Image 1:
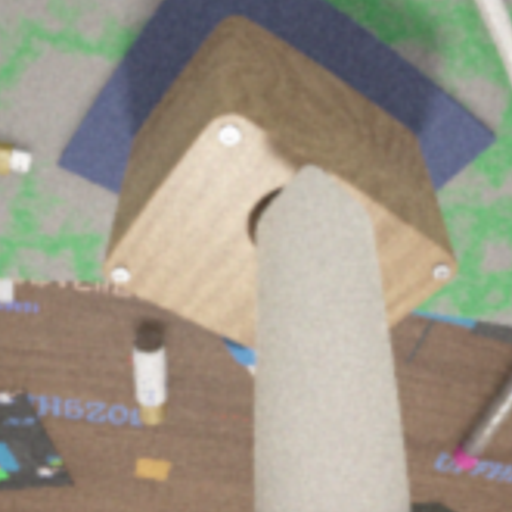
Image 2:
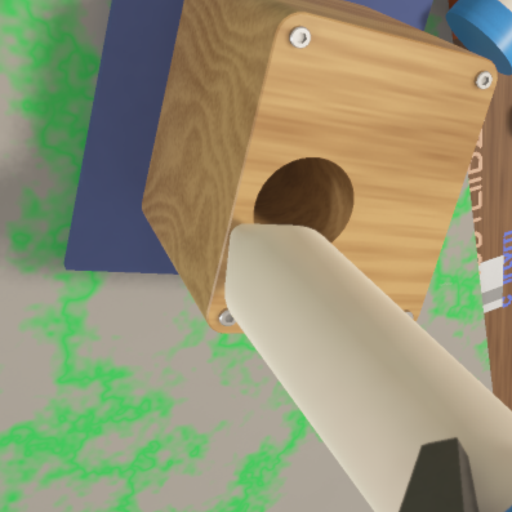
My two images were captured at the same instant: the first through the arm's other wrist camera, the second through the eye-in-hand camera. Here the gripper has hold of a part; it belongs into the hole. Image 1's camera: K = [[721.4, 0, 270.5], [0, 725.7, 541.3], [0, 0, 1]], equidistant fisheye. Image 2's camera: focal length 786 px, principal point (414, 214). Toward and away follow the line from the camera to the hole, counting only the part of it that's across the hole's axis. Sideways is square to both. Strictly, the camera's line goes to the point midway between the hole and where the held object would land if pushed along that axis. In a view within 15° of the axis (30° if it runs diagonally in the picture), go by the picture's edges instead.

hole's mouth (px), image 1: (297, 226)
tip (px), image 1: (310, 176)
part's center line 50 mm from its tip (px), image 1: (320, 318)
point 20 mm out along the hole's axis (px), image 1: (301, 274)
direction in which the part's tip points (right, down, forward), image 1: [-0.01, -0.90, 0.45]
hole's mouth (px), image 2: (305, 208)
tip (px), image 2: (243, 235)
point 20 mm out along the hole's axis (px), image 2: (339, 242)
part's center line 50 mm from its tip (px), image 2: (338, 343)
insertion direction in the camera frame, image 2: [-0.50, -0.40, 0.77]
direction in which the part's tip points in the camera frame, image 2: [-0.53, -0.39, 0.75]
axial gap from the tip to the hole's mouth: 0.0016 m
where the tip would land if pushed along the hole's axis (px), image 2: (240, 233)
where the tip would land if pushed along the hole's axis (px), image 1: (310, 172)
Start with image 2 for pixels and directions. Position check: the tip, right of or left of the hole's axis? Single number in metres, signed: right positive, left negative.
-0.0158
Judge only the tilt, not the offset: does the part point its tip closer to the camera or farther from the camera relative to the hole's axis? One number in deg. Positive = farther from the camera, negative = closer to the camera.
-1
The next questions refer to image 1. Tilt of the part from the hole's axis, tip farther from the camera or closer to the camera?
closer
